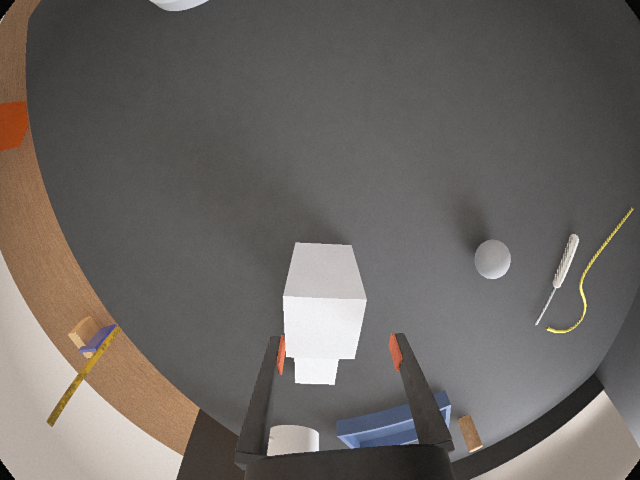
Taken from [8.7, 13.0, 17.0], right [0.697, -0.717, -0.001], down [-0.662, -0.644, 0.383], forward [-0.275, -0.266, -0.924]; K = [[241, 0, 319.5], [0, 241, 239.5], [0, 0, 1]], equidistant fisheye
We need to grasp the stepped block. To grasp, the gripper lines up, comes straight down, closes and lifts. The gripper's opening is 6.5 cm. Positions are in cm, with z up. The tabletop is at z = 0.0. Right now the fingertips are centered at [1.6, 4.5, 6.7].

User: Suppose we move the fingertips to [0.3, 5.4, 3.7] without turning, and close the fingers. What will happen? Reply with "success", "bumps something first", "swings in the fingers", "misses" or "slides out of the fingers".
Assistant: success

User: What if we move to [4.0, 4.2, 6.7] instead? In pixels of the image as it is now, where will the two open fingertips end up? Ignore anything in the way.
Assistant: [315, 323] and [423, 318]

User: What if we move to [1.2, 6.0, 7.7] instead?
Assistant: [258, 344] and [373, 343]

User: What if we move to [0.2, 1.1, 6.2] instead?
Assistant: [310, 368] and [398, 363]

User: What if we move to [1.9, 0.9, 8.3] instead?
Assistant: [329, 385] and [427, 375]

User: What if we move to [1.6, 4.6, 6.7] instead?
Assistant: [284, 341] and [389, 338]

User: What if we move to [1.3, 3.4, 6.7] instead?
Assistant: [295, 351] and [395, 348]

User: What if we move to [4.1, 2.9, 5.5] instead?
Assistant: [332, 321] and [428, 315]

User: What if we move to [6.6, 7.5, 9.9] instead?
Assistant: [298, 300] and [459, 292]
